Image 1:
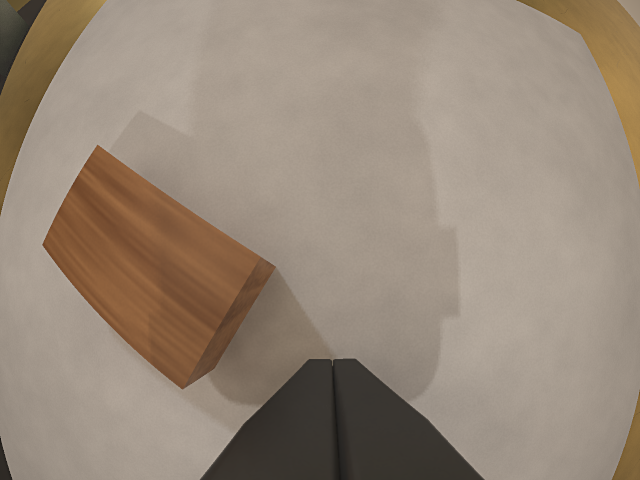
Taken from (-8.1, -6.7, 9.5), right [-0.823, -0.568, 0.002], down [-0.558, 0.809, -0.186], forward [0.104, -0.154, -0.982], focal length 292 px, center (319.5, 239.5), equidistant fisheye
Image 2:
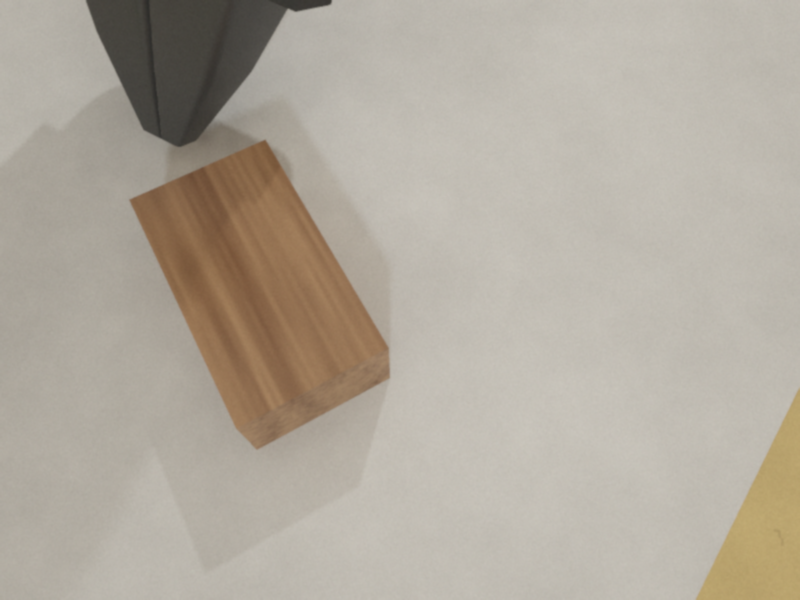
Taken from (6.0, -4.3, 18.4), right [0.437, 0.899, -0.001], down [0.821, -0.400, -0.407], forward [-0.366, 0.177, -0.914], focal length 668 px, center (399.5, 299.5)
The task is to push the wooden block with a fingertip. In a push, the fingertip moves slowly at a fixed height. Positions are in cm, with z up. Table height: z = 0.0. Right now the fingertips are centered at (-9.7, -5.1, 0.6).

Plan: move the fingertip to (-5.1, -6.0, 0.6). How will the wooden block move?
It slides, and turns counterclockwise by about 5° (seen from above).
